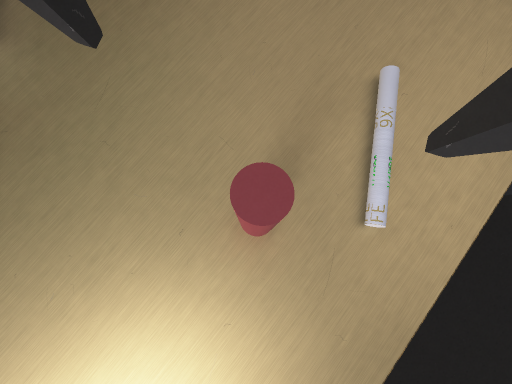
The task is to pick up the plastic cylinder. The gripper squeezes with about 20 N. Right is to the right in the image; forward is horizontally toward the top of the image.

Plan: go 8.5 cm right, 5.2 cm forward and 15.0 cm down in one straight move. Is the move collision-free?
Yes
